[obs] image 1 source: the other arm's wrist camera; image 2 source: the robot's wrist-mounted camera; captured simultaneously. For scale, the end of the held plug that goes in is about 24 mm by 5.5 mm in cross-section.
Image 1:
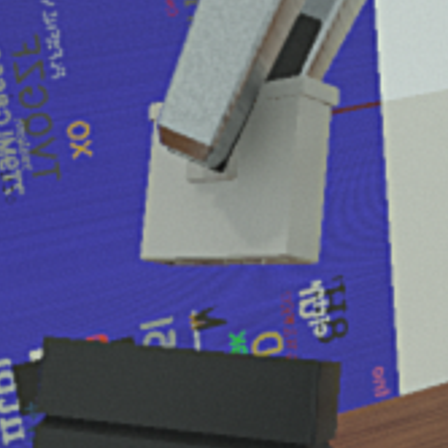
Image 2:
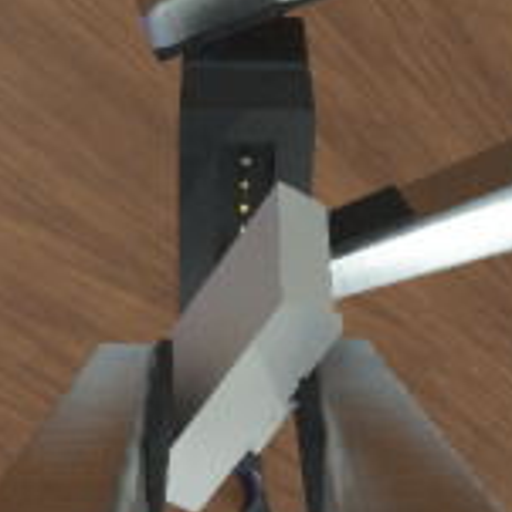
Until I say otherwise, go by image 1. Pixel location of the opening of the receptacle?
(193, 348)
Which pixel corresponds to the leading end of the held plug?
(224, 262)
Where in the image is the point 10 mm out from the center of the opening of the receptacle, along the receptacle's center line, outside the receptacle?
(200, 264)
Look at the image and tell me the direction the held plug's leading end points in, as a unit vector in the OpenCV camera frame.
[-0.09, 0.99, -0.10]
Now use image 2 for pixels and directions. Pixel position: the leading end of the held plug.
(240, 275)
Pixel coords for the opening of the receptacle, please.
(243, 237)
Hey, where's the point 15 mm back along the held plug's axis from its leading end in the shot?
(238, 375)
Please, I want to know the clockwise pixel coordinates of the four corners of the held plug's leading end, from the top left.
(278, 179), (325, 203), (206, 364), (160, 343)
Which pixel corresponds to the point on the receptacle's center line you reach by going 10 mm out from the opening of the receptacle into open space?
(244, 294)
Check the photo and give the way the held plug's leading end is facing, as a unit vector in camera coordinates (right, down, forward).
[0.02, -0.47, 0.88]
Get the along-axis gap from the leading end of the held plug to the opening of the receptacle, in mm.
10.5 mm
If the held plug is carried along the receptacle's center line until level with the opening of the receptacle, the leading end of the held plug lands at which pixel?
(239, 217)
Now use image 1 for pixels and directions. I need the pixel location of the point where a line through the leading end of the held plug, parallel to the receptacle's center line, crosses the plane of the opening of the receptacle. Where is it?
(216, 350)
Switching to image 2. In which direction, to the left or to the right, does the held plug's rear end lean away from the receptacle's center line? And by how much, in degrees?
left, 1°
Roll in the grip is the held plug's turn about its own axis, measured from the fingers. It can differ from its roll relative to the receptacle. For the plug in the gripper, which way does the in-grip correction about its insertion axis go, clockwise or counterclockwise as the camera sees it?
counterclockwise
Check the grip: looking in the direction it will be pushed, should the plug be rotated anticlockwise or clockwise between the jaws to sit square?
It should be rotated anticlockwise between the jaws.
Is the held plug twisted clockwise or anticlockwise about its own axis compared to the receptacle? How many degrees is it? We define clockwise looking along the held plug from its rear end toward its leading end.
clockwise, 29°
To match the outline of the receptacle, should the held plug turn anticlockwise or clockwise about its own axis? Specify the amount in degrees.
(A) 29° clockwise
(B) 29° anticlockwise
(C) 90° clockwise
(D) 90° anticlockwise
B
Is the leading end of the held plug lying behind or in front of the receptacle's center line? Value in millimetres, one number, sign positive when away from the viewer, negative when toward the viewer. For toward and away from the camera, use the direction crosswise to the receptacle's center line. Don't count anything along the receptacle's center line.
-2.7
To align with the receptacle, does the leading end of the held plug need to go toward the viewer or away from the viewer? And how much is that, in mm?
away, 2.7 mm
